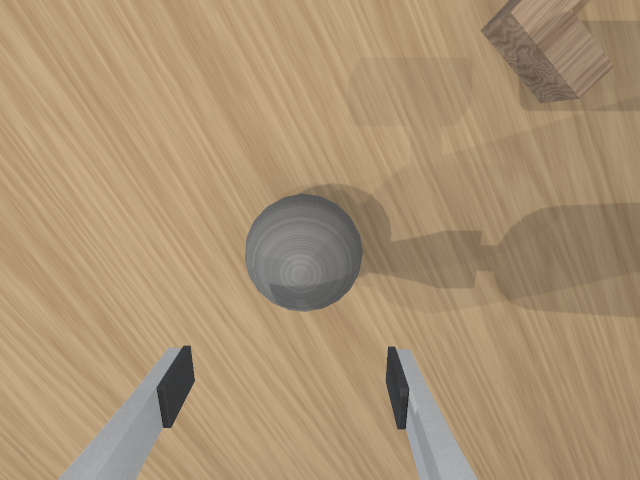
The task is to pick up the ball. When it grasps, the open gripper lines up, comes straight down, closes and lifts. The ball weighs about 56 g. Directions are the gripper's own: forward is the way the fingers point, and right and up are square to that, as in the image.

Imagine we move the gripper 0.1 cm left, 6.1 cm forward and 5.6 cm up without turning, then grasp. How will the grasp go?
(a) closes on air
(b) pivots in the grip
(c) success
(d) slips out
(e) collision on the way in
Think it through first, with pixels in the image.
Open fingertips: (226, 161) and (366, 161)
Their height above the table: 3.6 cm
Way in: clear.
Between the pads: nothing. They close 1.1 cm to the side of it.
Answer: a

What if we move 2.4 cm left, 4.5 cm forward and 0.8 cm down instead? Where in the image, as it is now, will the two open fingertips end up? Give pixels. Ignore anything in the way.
(176, 313) and (313, 314)

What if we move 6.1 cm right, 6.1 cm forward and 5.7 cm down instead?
(362, 382) and (477, 383)
